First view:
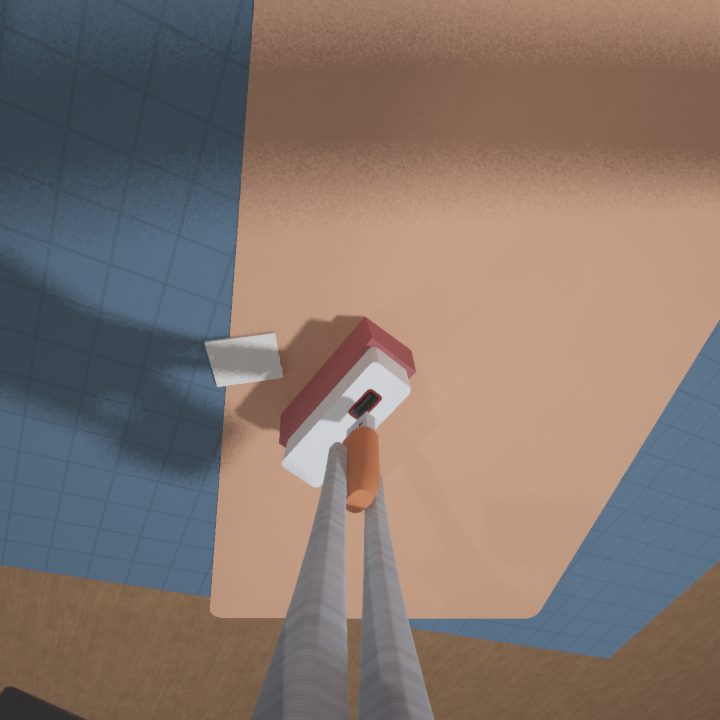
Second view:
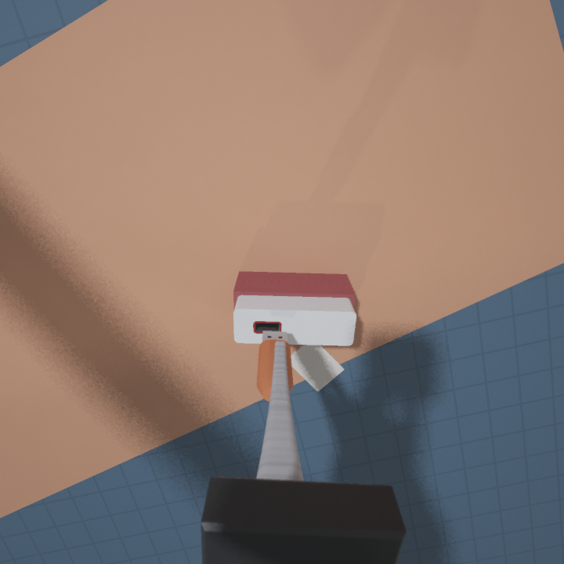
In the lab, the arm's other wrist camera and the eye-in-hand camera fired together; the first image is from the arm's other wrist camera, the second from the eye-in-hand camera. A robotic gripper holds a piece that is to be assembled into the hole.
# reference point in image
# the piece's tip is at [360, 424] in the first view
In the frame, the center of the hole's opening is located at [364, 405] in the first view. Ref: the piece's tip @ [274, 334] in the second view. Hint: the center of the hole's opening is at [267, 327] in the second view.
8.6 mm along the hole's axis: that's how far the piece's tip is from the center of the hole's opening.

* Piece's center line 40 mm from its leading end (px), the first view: [358, 493]
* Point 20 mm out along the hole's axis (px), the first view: [365, 431]
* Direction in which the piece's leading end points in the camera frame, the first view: [0.02, -0.40, 0.92]
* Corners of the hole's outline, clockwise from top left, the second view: [255, 322], [279, 323], [279, 332], [255, 331]
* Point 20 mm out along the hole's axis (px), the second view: [265, 349]
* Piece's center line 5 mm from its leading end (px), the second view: [274, 340]
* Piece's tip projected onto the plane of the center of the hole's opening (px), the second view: [274, 326]
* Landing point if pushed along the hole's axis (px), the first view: [360, 413]
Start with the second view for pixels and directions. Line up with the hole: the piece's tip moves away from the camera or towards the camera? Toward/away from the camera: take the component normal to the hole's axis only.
Away
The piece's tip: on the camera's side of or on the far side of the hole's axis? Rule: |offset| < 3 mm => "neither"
neither
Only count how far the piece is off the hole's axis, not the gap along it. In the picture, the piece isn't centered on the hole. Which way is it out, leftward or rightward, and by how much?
Rightward, 3.9 mm
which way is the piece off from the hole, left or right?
right
